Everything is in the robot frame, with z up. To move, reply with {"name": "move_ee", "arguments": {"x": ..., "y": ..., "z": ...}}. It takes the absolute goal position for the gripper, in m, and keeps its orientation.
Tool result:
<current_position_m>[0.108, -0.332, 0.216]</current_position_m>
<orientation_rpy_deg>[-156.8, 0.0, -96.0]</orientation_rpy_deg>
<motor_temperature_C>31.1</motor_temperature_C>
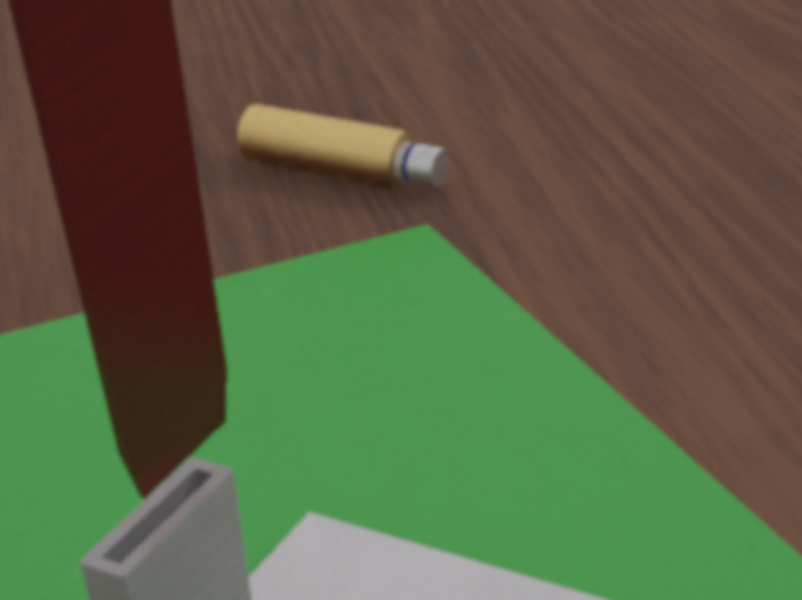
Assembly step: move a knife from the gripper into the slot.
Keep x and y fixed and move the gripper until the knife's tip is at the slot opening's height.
{"name": "move_ee", "arguments": {"x": 0.108, "y": -0.332, "z": 0.212}}
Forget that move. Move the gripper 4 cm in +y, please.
{"name": "move_ee", "arguments": {"x": 0.108, "y": -0.292, "z": 0.216}}
